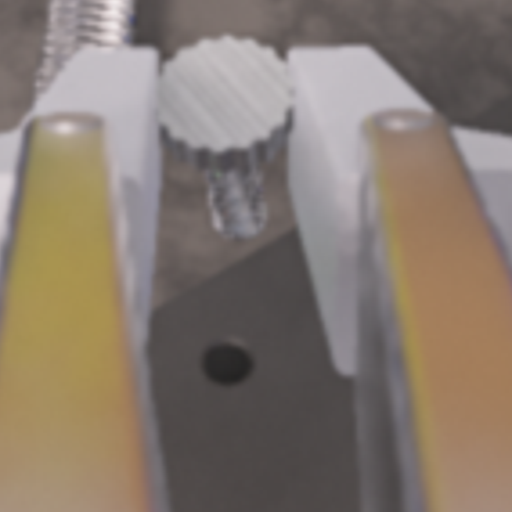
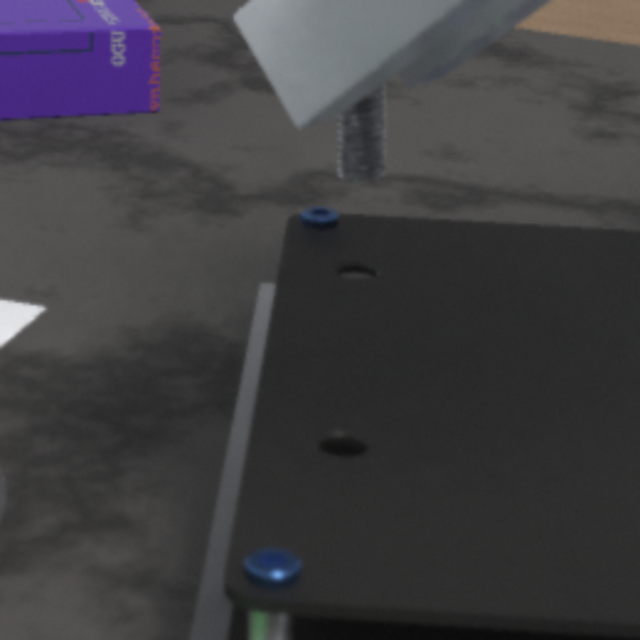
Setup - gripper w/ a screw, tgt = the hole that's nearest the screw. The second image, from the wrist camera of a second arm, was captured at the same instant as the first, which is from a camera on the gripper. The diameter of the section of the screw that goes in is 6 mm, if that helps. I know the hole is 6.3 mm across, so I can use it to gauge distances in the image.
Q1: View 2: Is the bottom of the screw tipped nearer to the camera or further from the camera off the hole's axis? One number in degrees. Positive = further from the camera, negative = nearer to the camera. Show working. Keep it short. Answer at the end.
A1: If it were straight, the screw would be seen about 71° from end-on
It's seen about 67° from end-on
Its rear end leans 71 - 67 = 4° nearer to the camera, so its bottom points further from the camera
Answer: 4
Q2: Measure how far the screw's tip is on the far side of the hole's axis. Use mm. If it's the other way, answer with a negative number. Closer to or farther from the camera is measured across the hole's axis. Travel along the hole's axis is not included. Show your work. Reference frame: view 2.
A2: View 2: bottom at (361, 174), hole at (343, 443)
View 1: bottom at (239, 218), hole at (228, 361)
Let g be the gap along the axis, d the offset away from view 2's camera, and s the offset to the right in view 2
s ≈ 0.4 mm
In view 2 it looks 33.1 mm out along the axis: 0.9 g + 0.44 d = 33.1
In view 1 it looks 0.8 mm across the axis (right is positive): 0.8 d + 0.6 s = 0.8
Solving: g = 36.4 mm, d = 0.7 mm
Answer: 0.7
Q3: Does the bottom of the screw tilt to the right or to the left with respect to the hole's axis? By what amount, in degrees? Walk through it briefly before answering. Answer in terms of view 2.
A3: Bottom at (361, 174)
10 mm back along its center line: (361, 97)
If it were straight, that would be at (366, 95)
The difference has a component of 4.4 px to the left
At about 8.28 px/mm, that's 4.4 / 8.28 = 0.5 mm
Its rear end leans asin(0.5 / 10) = 3° that way, so its bottom points to the right
Answer: Right, 3°
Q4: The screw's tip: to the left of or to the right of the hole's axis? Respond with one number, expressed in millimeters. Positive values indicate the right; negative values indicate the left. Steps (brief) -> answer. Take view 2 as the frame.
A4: Bottom at (361, 174), hole at (343, 443)
Gap along the axis ≈ 36.6 mm
Pushed straight in, it lands at (346, 441)
Its miss has a component of 3.2 px to the right
Scale that way ≈ 7.71 px/mm
Offset = 3.2 / 7.71 = 0.4 mm
Answer: 0.4
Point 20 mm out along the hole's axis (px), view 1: (230, 290)
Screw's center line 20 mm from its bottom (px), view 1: (226, 115)
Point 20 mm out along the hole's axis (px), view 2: (351, 300)
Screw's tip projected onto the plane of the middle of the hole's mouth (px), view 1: (234, 361)
